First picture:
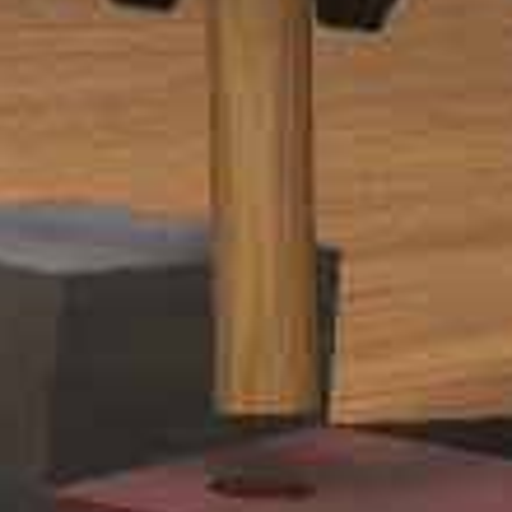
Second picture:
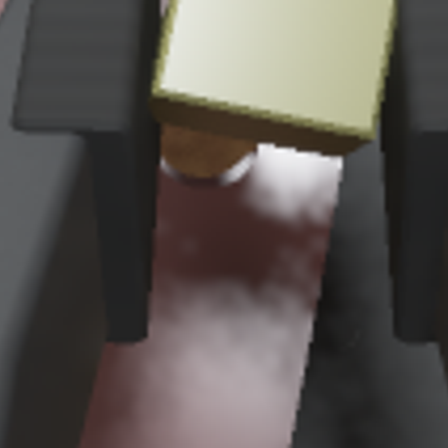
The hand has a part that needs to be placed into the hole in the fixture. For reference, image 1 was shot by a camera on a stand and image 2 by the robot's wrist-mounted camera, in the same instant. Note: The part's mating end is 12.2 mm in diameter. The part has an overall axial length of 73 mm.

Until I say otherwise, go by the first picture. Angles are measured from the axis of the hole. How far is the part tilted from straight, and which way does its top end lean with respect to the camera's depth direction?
5.1 degrees, top end away from the camera
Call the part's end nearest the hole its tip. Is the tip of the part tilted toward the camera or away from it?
toward
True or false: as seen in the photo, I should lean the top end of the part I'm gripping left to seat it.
False
